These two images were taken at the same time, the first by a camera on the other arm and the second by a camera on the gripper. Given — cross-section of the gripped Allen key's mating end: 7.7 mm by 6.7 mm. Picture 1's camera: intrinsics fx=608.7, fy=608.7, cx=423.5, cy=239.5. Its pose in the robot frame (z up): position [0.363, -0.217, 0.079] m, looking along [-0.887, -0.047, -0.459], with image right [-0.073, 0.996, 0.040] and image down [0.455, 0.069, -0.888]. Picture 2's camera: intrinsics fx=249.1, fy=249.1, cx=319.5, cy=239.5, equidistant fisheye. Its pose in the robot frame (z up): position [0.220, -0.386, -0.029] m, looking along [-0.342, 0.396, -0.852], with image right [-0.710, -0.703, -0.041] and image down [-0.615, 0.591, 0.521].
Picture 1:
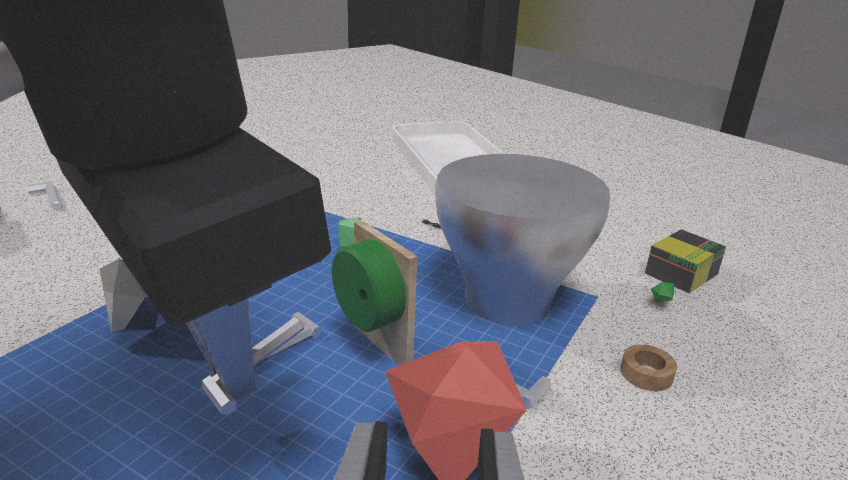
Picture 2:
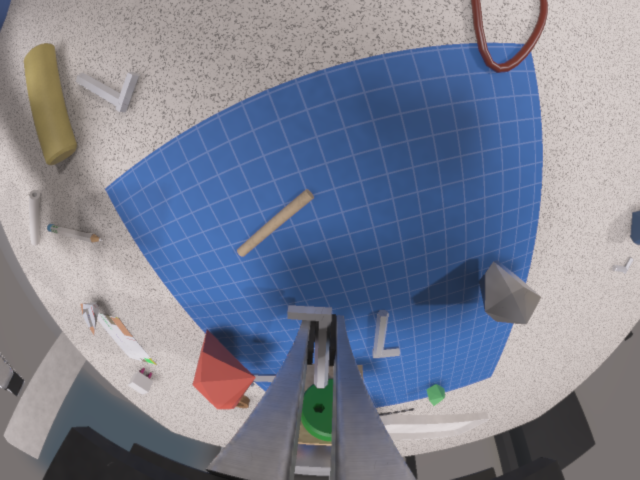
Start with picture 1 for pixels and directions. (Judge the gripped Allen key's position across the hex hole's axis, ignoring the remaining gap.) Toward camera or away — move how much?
1.1 mm toward the camera.

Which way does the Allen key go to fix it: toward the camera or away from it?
Toward the camera, 1.1 mm.

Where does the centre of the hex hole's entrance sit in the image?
(363,295)

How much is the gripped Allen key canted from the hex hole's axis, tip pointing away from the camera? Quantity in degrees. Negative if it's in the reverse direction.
-11

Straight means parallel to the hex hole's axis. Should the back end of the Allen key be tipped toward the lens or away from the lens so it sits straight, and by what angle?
Toward the lens, 11°

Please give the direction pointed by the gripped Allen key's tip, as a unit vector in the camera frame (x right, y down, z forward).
[0.74, -0.54, 0.40]

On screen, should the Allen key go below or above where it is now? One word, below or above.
above

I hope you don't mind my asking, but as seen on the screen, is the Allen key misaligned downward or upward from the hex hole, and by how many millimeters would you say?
Downward, 1.6 mm

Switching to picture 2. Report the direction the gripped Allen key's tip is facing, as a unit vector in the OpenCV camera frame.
[-0.03, 0.98, 0.21]

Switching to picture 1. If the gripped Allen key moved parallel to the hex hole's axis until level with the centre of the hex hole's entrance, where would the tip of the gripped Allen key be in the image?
(363,299)

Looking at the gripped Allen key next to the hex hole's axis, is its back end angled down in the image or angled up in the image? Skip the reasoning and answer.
Down

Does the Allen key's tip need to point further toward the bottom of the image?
Yes

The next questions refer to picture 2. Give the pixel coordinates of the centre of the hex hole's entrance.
(318,407)

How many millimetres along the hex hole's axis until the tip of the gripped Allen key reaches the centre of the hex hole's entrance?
36.4 mm

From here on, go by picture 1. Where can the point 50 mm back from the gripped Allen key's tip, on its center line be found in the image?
(209,389)

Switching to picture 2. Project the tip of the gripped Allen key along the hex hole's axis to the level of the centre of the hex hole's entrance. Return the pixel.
(318,405)

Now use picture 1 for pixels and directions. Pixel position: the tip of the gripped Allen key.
(300,322)

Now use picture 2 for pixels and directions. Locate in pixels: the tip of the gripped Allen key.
(320,384)

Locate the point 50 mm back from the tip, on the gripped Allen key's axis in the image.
(323,310)

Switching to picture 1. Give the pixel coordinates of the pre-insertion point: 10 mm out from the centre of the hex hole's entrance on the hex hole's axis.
(346,301)

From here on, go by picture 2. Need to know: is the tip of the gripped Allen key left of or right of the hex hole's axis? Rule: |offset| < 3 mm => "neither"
neither
